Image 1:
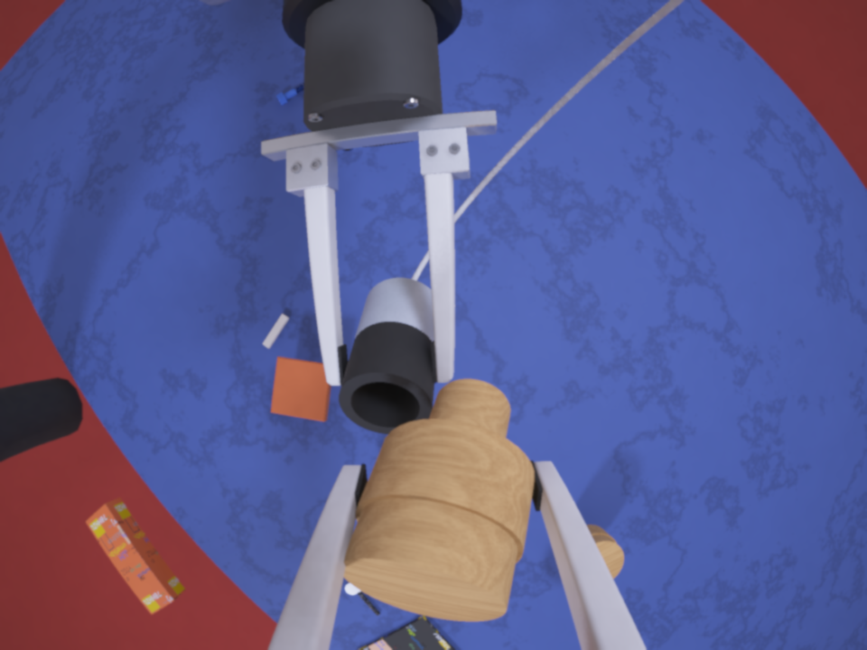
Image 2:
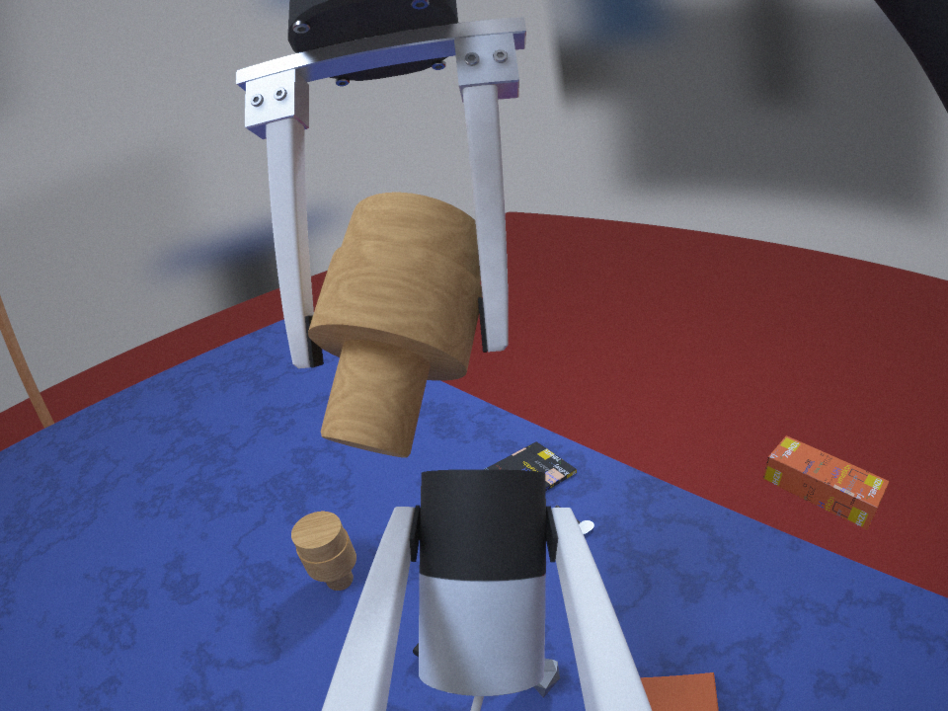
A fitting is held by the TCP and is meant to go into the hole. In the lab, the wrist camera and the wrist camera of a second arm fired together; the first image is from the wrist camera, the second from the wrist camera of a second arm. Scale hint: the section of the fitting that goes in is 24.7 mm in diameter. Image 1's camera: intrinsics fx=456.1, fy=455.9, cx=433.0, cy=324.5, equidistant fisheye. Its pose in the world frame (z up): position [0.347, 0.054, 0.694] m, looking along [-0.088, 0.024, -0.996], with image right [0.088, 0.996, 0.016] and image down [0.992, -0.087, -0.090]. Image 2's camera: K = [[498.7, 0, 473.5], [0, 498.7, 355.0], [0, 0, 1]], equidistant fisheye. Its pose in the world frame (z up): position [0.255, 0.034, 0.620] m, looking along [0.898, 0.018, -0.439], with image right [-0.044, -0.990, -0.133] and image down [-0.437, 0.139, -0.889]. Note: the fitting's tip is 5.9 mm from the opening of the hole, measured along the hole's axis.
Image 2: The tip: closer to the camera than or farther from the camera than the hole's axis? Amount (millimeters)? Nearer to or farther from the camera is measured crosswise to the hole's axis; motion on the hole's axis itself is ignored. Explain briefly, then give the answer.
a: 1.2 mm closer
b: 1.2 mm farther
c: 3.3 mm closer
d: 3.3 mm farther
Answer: Image 2: tip at (364, 447), hole at (483, 474)
Image 1: tip at (473, 404), hole at (385, 405)
Let g be the gap along the axis, d the offset away from image 2's camera, and s the offset to the right in image 2
s ≈ -32.2 mm
In image 2 it looks 6.4 mm out along the axis: 1.0 g - 0.07 d - 0.01 s = 6.4
In image 1 it looks -5.5 mm out along the axis: 0.77 g + 0.59 d + 0.25 s = -5.5
Solving: g = 5.8 mm, d = -3.3 mm
Answer: c

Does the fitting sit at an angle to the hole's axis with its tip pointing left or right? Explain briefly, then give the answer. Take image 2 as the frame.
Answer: Tip at (364, 447)
50 mm back along its center line: (407, 277)
If it were straight, that would be at (376, 277)
The difference has a component of 30.7 px right
At about 3.39 px/mm, that's 30.7 / 3.39 = 9.1 mm
Its back end leans asin(9.1 / 50) = 10° that way, so its tip points left
Answer: Left

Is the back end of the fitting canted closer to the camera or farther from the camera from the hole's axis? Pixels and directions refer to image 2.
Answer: Closer

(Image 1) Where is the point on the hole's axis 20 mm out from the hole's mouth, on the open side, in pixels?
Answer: (376, 451)

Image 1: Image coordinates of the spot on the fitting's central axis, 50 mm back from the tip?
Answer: (436, 542)

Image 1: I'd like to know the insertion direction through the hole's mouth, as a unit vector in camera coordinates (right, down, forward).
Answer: [0.06, -0.63, 0.77]

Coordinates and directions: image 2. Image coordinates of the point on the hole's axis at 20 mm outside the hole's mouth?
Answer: (483, 403)

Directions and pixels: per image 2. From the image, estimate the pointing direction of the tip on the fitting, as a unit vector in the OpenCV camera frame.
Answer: [-0.19, 0.94, -0.28]

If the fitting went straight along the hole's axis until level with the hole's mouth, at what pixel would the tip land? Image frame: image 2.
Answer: (363, 469)

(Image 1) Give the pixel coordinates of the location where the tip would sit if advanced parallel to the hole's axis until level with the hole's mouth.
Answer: (473, 391)

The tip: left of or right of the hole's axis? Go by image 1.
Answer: Right

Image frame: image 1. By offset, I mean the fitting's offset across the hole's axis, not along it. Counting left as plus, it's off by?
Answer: -30.0 mm
